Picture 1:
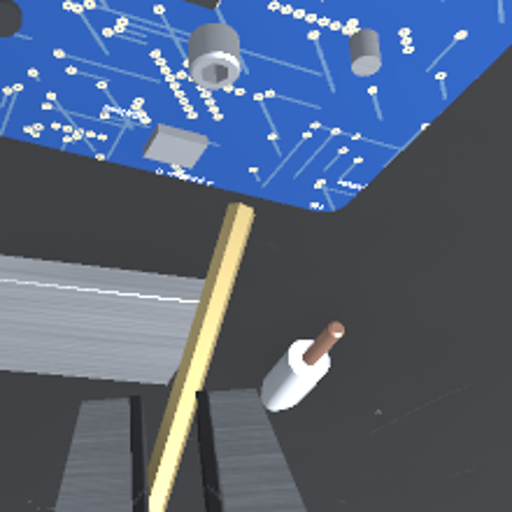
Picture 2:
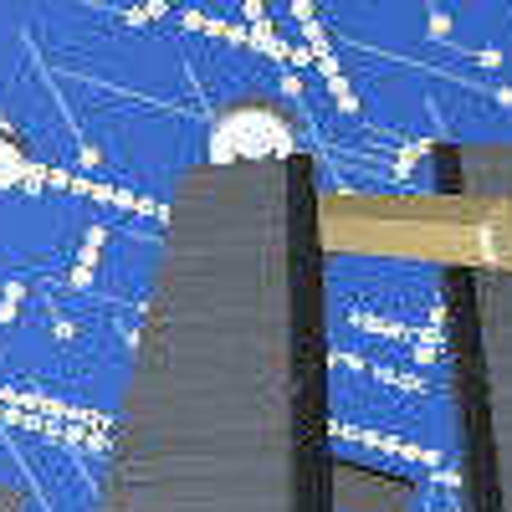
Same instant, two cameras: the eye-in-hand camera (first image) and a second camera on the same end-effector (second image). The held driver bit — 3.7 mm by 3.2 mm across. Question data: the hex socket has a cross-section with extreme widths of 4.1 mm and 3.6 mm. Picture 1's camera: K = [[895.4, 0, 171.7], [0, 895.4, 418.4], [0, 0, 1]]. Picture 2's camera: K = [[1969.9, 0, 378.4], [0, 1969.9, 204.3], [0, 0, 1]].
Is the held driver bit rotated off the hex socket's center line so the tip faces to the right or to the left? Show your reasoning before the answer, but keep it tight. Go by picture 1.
Tip at (242, 207)
30 mm back along its center line: (174, 429)
If it were straight, that would be at (252, 427)
The difference has a component of 79.2 px to the left
At about 8.31 px/mm, that's 79.2 / 8.31 = 9.5 mm
Its back end leans asin(9.5 / 30) = 18° that way, so its tip points to the right
Final answer: Right
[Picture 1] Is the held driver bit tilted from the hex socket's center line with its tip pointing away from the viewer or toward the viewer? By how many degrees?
Toward, 11°
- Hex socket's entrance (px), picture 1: (214, 73)
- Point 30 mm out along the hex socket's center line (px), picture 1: (221, 267)
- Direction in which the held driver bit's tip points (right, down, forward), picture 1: [0.29, -0.95, 0.13]
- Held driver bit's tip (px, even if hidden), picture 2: (217, 213)
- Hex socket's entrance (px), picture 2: (254, 149)
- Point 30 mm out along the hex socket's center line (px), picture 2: (262, 254)
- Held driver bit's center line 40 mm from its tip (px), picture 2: (439, 229)
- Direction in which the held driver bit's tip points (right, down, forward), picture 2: [-0.36, -0.02, 0.93]
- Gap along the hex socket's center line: 21.0 mm
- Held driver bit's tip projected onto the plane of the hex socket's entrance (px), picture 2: (217, 144)
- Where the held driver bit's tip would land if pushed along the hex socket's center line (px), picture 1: (236, 76)
